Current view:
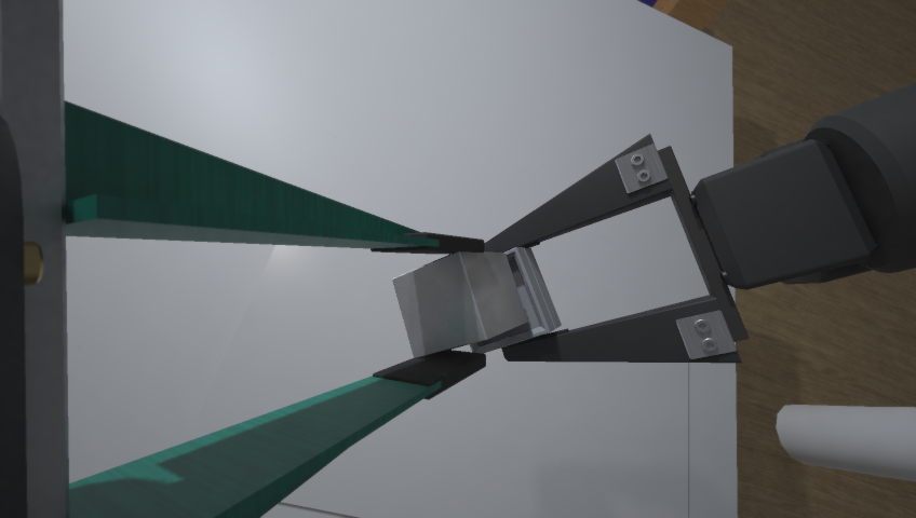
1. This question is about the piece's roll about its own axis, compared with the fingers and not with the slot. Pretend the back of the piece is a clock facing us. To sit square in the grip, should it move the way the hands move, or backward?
It should move the way the hands move, 18°.
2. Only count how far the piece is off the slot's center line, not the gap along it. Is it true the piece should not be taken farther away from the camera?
Yes
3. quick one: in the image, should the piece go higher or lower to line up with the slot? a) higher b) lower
b
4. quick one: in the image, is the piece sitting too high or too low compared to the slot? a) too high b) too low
a
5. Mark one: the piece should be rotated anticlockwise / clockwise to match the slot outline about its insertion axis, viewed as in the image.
anticlockwise
